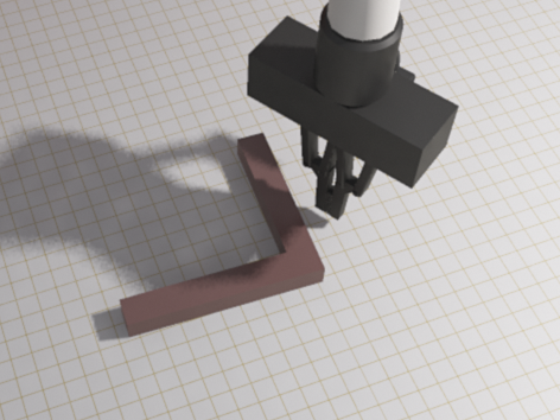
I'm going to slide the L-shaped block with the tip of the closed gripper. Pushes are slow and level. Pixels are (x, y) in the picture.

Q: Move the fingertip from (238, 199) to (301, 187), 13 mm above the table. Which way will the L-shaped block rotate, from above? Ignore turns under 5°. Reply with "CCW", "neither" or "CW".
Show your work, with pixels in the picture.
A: In the picture, it goes mostly right.
The center of mass is at (245, 248).
The push's line passes above the center of mass.
Pushing right, above the center of mass, turns it clockwise.
Answer: CW
